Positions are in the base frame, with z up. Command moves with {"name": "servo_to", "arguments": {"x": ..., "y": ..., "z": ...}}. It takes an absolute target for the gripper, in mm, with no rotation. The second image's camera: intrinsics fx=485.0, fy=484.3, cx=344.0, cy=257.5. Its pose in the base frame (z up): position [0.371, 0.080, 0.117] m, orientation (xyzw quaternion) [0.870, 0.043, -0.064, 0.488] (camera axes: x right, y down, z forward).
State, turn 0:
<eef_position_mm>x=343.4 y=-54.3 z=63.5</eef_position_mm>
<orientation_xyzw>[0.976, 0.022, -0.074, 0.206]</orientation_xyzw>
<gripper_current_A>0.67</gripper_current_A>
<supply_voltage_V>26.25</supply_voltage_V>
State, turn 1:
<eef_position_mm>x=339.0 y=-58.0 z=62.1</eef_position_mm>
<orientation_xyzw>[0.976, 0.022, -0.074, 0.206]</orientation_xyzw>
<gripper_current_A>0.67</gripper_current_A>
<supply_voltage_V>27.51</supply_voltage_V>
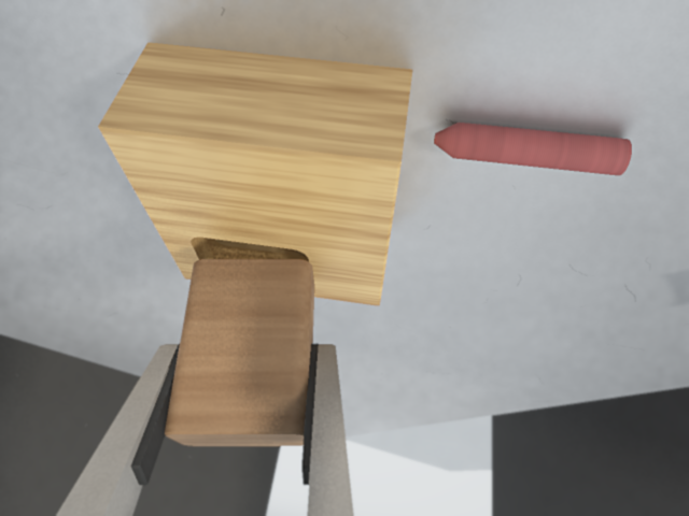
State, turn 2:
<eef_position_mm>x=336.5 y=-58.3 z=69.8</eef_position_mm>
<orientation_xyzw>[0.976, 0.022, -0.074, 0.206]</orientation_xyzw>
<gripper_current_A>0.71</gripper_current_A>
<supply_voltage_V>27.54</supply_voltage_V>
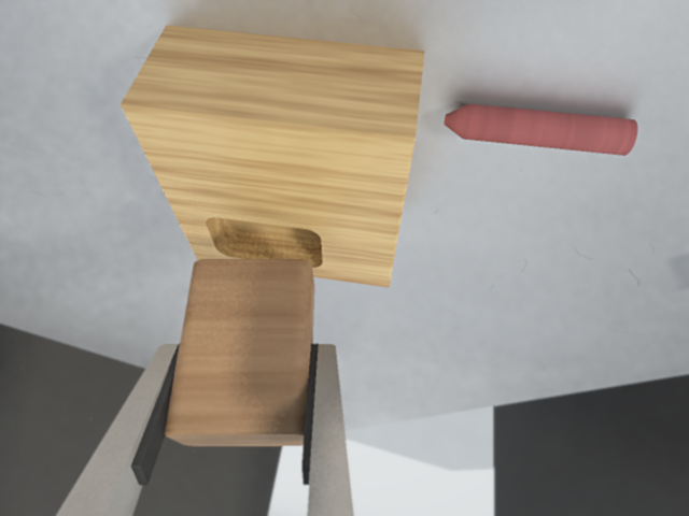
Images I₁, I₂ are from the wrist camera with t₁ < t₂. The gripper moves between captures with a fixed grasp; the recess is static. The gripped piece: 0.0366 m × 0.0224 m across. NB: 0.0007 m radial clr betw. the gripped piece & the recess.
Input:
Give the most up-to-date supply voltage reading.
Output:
27.54 V
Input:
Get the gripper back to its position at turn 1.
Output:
{"name": "servo_to", "arguments": {"x": 339.0, "y": -58.0, "z": 62.1}}
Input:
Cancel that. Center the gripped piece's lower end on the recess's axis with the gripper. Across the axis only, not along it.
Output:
{"name": "servo_to", "arguments": {"x": 336.7, "y": -58.1, "z": 69.8}}
